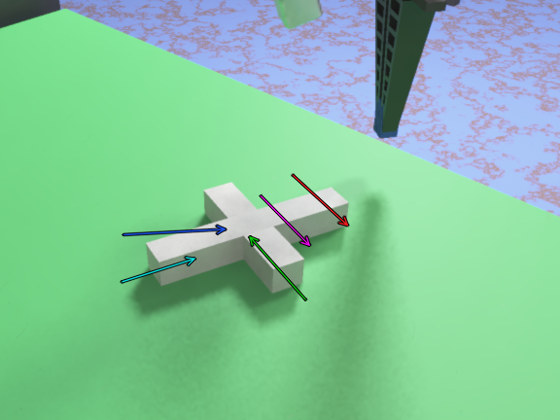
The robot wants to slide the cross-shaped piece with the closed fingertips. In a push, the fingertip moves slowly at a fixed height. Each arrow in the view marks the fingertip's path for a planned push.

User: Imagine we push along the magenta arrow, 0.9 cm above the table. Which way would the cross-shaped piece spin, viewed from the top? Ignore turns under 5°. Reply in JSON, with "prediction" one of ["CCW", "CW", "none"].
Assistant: {"prediction": "CW"}
